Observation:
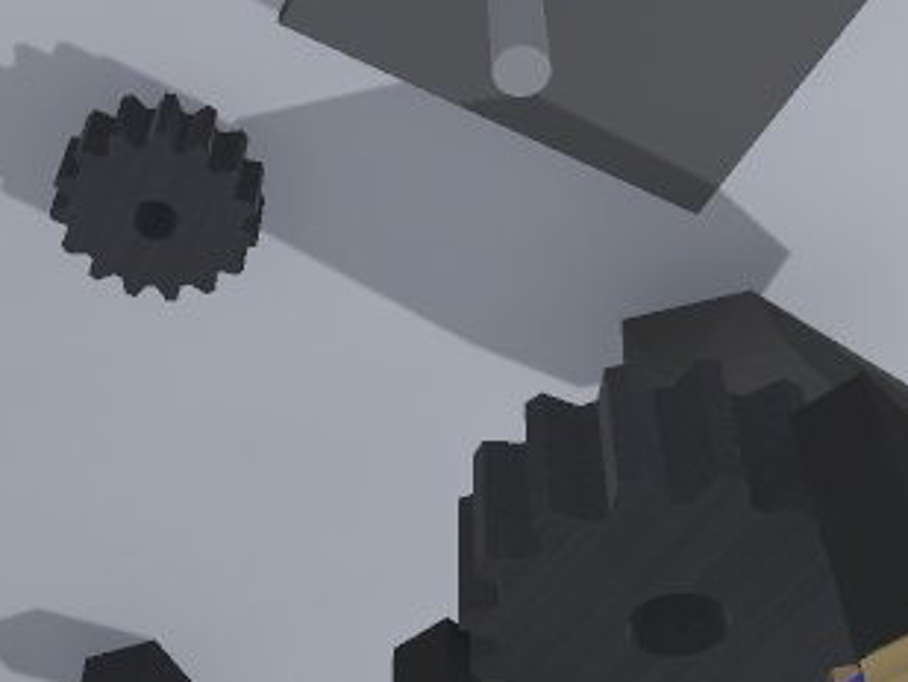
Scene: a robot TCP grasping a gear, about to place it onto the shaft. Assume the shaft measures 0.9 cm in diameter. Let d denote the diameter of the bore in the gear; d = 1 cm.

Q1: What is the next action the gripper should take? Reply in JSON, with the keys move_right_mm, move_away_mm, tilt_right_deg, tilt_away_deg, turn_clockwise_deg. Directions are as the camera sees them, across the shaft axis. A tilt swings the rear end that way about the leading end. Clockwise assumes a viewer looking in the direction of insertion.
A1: {"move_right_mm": -10.1, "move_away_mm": -3.0, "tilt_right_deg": 1, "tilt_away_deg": -1, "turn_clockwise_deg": 0}
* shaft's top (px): (521, 71)
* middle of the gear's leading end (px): (660, 508)
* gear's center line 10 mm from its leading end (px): (671, 584)
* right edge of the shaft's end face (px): (550, 67)
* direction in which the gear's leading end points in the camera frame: [0.01, -0.64, 0.77]
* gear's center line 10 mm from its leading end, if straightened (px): (673, 583)
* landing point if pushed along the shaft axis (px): (589, 78)
